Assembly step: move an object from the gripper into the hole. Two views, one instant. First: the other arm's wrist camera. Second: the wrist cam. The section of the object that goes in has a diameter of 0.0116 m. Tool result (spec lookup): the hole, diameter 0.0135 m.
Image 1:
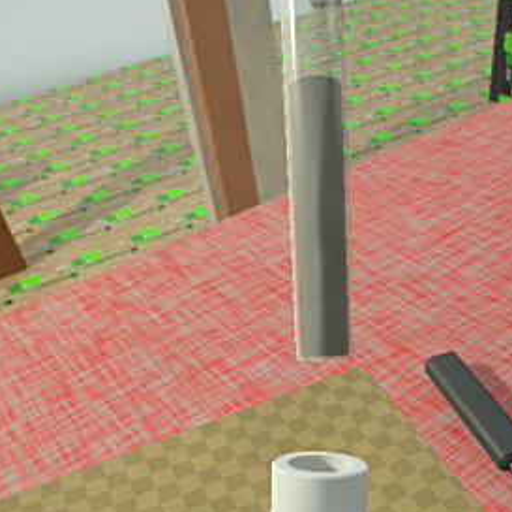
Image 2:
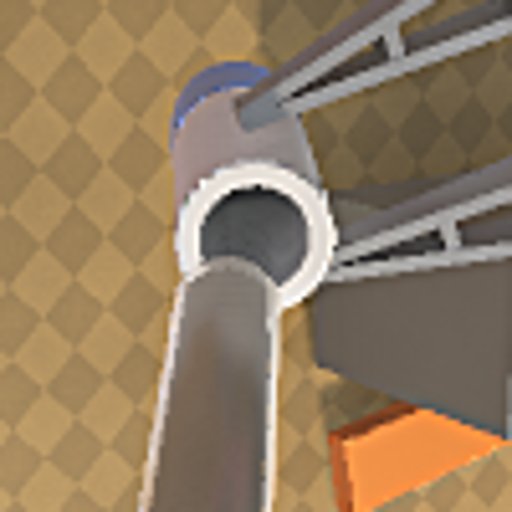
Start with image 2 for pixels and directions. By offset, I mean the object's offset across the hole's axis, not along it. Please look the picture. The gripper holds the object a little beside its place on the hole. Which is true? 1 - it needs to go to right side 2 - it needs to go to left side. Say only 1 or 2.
1
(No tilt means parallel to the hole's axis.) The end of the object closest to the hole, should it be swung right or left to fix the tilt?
It should be swung left.
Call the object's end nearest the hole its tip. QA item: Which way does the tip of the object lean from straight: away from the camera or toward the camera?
The tip leans 5° toward the camera.
